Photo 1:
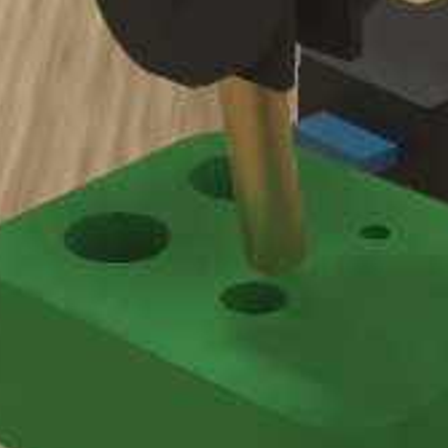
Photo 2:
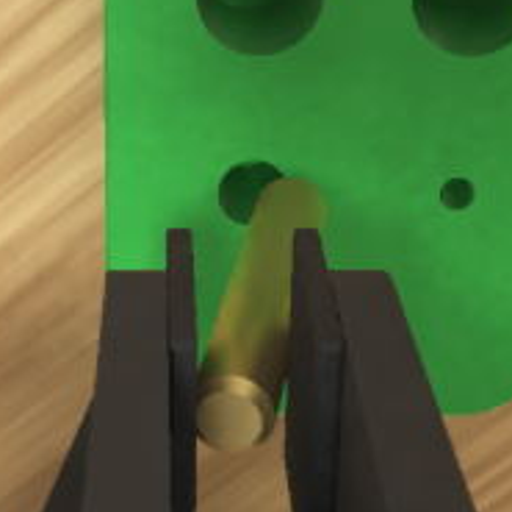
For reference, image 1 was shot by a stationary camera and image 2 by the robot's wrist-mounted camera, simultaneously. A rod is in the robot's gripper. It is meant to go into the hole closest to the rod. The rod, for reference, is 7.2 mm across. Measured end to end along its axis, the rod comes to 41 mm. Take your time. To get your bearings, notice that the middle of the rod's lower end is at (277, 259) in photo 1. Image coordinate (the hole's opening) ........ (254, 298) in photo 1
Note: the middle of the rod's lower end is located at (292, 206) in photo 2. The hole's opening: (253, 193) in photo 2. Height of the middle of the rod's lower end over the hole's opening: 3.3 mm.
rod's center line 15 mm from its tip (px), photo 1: (261, 150)
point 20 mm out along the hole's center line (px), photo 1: (255, 135)
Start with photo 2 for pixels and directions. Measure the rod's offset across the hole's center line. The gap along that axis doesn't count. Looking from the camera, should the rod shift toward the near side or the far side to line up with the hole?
Near side
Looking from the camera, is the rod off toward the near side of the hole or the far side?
Far side
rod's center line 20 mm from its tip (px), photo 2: (265, 296)
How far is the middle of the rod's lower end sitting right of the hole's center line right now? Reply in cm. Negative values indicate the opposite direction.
0.38
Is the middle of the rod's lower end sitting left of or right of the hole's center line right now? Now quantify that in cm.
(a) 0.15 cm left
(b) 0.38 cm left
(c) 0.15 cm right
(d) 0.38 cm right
d
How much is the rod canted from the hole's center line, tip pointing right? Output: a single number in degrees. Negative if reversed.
12
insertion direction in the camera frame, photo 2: [0.00, -0.42, 0.91]
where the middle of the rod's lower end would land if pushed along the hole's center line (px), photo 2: (290, 193)
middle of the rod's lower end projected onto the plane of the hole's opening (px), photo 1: (276, 285)
